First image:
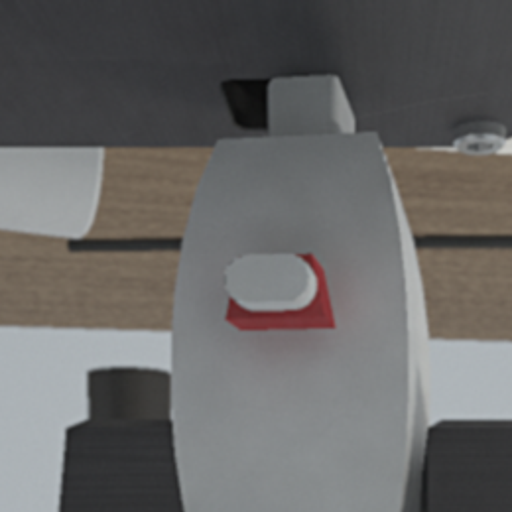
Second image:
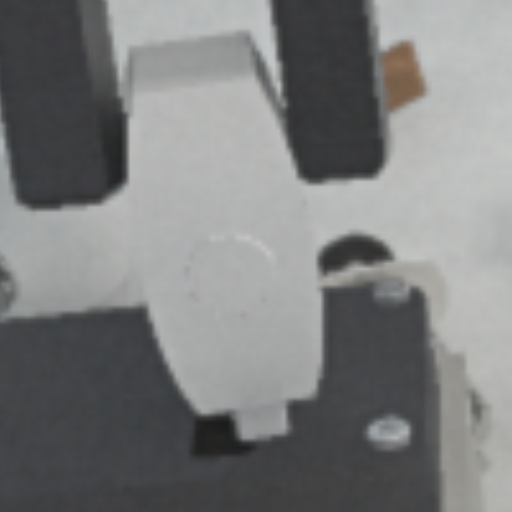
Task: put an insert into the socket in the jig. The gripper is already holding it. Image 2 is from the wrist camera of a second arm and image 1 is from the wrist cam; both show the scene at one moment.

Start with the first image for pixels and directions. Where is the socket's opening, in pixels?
(269, 106)

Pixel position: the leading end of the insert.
(313, 99)

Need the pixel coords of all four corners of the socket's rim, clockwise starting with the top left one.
(218, 79), (306, 79), (314, 130), (236, 130)

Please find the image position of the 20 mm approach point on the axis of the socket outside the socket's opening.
(269, 293)

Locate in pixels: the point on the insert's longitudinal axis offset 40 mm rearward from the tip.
(313, 480)

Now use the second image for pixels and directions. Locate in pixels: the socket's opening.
(225, 430)

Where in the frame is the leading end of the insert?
(261, 417)

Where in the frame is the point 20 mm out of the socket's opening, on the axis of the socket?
(199, 305)

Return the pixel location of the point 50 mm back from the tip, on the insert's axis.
(196, 86)

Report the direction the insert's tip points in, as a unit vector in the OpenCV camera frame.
[0.06, 0.83, 0.55]

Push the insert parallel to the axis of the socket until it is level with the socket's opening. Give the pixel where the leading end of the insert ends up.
(261, 418)

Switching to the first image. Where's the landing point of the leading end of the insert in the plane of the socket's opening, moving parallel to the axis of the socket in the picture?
(313, 98)

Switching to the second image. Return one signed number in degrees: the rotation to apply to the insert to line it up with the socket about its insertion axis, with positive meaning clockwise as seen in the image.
7.6

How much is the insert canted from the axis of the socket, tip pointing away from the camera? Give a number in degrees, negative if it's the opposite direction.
0.0

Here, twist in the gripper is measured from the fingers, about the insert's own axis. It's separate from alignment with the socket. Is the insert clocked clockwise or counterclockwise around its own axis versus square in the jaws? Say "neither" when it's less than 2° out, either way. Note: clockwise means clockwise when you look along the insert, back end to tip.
counterclockwise

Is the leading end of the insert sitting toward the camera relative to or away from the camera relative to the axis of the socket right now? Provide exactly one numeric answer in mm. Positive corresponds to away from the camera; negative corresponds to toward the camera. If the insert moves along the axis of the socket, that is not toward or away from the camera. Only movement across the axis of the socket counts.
1

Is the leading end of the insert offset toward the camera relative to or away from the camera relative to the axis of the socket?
away

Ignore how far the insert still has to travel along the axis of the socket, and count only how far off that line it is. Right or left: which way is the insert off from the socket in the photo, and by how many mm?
Right, 5 mm

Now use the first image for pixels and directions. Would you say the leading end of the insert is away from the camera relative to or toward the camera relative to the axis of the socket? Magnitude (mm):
toward, 3 mm

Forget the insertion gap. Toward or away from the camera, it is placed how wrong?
Too much toward the camera

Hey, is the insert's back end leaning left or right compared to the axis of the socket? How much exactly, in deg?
0.0°
